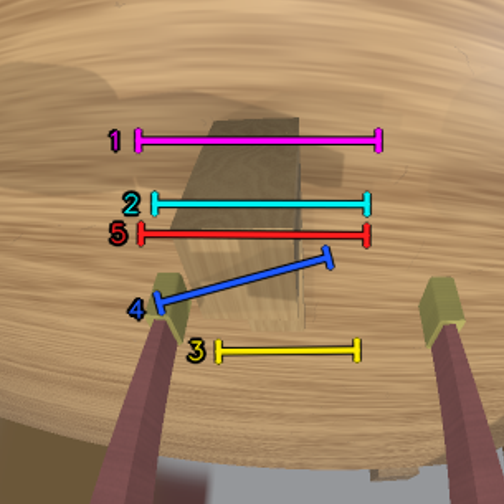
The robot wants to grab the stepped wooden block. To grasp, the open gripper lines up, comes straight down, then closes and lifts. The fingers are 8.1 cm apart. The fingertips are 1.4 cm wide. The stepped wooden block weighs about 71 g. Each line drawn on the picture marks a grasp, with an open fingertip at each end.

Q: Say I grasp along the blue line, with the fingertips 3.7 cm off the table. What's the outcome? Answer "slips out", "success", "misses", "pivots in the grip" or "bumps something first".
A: slips out
